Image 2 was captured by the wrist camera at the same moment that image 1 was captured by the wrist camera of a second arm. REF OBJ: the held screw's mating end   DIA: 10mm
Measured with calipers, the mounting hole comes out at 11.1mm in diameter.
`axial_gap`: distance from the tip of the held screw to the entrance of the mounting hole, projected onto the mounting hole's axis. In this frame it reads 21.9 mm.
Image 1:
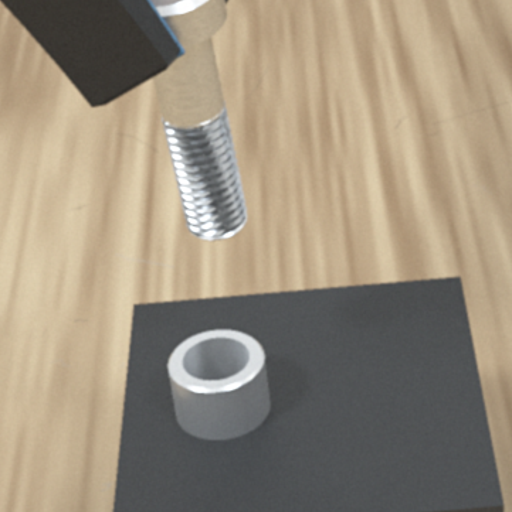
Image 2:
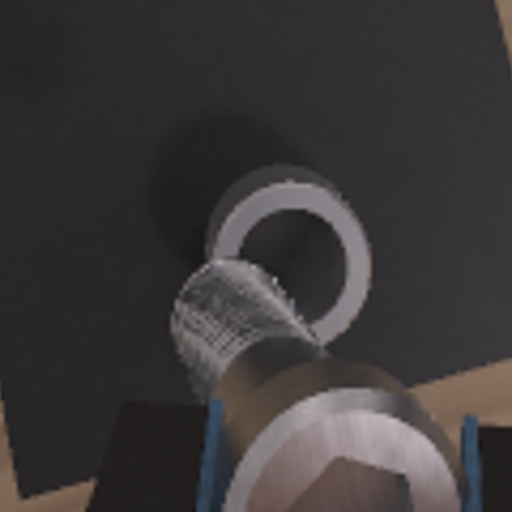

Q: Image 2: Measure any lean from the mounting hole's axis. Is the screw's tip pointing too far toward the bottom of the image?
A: No

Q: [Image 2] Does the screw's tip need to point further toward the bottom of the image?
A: Yes

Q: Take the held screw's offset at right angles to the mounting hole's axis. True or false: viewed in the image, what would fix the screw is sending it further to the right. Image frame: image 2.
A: True

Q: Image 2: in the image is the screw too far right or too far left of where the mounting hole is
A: too far left

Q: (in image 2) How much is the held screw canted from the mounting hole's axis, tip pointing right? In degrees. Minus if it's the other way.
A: -5.7

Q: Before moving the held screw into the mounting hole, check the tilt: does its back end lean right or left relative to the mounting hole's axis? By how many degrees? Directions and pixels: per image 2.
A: right, 5.7 degrees

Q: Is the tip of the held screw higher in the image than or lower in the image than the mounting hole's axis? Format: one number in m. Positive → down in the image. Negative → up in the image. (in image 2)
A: -0.0009

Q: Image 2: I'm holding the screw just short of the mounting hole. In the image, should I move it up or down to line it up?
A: down
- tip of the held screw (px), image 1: (217, 222)
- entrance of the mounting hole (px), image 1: (216, 358)
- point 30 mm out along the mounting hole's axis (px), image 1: (194, 206)
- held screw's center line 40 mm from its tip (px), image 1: (171, 10)
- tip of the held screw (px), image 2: (228, 317)
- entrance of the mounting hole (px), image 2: (292, 267)
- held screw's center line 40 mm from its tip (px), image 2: (334, 502)
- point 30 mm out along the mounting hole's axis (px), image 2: (330, 352)
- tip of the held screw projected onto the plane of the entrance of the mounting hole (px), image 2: (213, 260)
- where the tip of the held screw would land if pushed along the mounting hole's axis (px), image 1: (232, 329)
